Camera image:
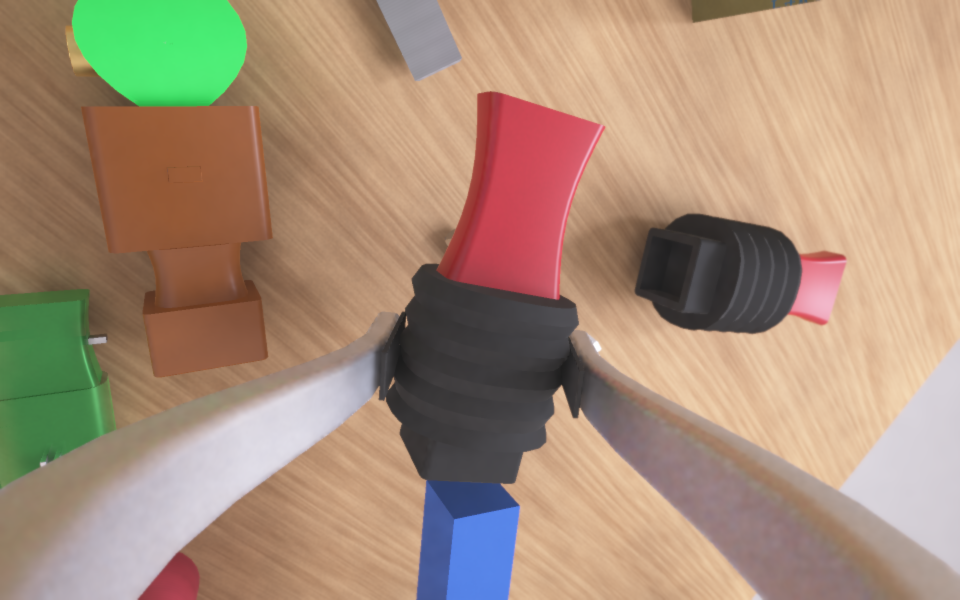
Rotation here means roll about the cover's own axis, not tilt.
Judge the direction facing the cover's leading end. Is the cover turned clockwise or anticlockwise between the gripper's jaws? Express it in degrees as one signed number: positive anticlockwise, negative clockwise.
-20

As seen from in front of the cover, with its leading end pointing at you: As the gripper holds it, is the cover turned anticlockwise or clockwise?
Clockwise
